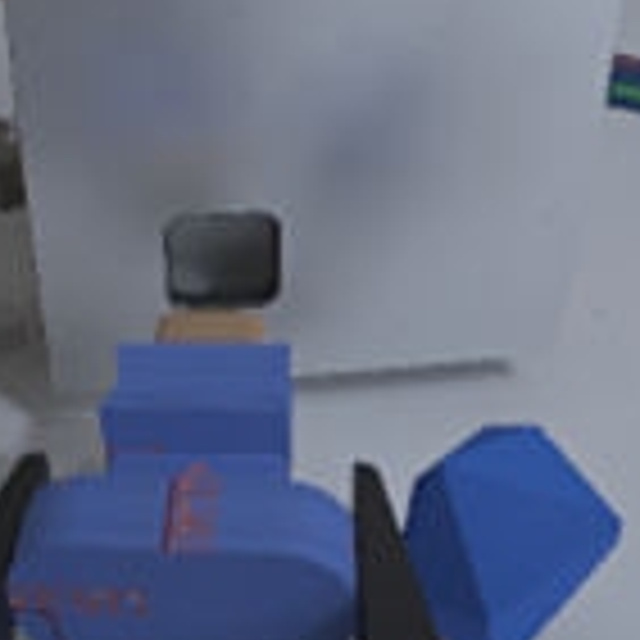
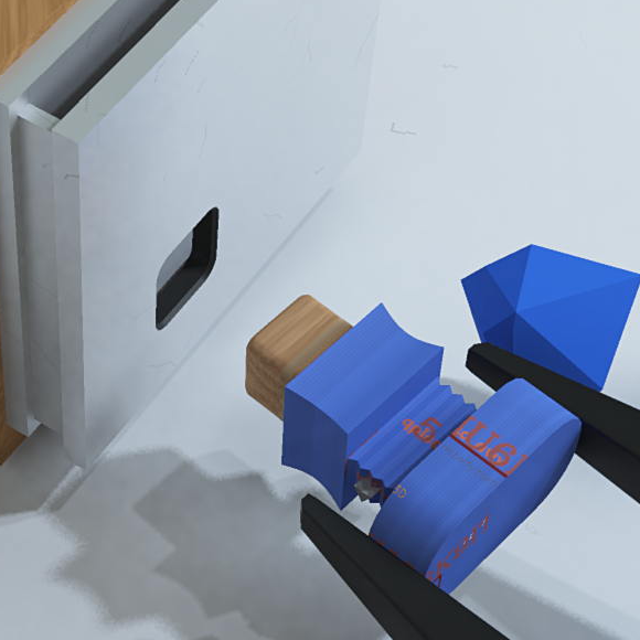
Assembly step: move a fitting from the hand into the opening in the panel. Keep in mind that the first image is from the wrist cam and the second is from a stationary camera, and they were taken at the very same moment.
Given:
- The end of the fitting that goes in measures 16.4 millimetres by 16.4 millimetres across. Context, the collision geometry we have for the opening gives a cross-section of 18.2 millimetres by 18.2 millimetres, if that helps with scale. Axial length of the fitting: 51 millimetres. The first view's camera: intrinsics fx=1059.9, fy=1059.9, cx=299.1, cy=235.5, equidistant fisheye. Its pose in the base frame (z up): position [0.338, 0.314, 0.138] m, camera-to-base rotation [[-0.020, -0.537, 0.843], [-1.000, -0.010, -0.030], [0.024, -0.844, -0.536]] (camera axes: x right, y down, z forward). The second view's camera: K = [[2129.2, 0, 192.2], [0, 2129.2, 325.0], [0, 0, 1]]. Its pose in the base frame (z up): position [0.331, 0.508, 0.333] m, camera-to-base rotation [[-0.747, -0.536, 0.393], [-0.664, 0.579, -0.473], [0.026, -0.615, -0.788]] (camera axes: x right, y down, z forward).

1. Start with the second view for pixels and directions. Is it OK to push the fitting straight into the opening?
No. Swing the fitting's rear end 8 deg up in the image and 6 deg farther from the camera, pivoting on its tip. Move the fitting 4.1 mm up in the image. Then slide it straight in.
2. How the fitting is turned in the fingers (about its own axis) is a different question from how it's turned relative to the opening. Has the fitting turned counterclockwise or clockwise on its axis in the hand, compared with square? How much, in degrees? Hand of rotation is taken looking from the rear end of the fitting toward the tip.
Counterclockwise, 1 deg
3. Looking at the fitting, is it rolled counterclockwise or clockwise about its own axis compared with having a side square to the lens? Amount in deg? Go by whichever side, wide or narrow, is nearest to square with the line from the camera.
Clockwise, 29 deg
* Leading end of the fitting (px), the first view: [214, 352]
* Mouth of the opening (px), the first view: [223, 263]
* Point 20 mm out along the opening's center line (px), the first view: [235, 335]
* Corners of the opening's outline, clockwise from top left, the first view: [167, 221], [277, 214], [275, 303], [172, 310]
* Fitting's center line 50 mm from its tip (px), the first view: [181, 607]
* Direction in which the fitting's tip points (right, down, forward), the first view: [0.02, -0.52, 0.85]
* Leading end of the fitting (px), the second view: [275, 342]
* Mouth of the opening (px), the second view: [187, 269]
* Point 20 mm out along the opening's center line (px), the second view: [281, 319]
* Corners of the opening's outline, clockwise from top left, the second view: [217, 204], [213, 269], [157, 332], [159, 268]
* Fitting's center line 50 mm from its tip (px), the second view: [496, 508]
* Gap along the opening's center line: 21.2 mm
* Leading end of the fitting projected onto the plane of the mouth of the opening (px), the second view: [176, 288]
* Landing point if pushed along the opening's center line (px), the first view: [203, 275]
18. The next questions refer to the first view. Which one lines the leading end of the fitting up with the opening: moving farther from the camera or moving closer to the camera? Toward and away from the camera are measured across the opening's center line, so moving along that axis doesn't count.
Closer
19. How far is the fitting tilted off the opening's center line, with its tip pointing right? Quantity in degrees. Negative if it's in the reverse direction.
10
